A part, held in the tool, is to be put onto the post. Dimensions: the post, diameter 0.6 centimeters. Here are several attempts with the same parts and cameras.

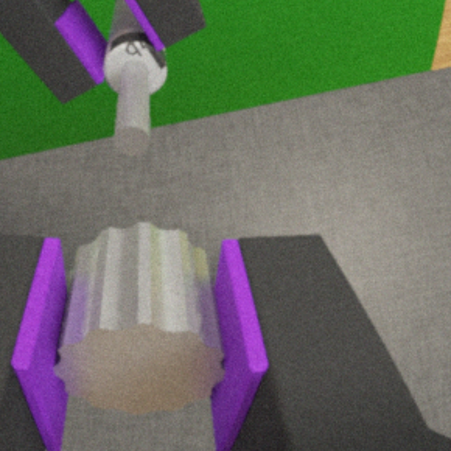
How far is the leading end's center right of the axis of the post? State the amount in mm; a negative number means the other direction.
+2

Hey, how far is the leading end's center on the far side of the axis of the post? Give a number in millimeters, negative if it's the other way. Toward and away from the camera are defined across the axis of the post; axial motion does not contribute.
0

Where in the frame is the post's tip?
(132, 141)

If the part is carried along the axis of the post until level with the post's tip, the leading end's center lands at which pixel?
(142, 141)

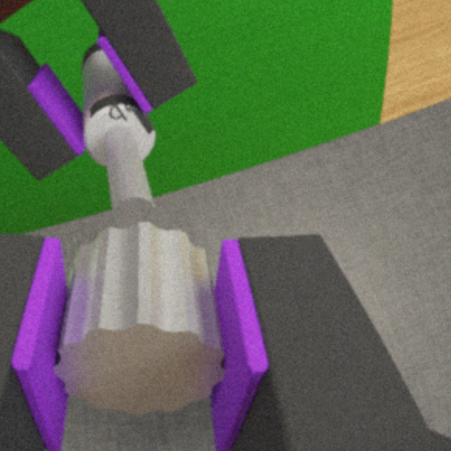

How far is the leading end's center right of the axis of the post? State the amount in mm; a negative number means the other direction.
-1

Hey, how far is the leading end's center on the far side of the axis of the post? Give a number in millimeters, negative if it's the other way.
+1

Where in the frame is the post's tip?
(134, 214)

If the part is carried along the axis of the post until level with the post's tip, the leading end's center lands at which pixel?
(130, 221)

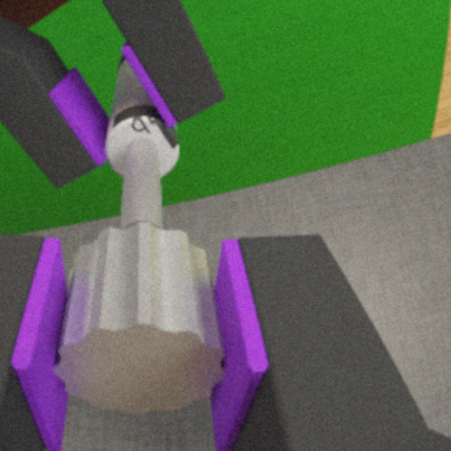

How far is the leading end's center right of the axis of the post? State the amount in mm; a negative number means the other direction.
0

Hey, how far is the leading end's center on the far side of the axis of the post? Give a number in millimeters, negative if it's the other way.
0

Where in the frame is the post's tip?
(141, 238)

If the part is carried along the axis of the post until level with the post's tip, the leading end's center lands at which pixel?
(141, 238)

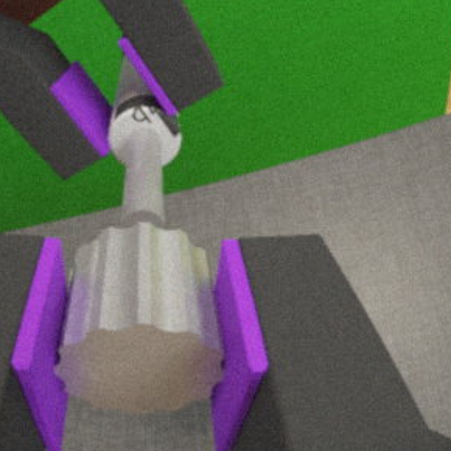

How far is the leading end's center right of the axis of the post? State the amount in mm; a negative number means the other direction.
0

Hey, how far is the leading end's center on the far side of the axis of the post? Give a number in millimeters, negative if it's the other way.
0

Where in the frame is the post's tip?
(142, 226)

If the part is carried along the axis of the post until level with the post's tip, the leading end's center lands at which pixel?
(142, 226)
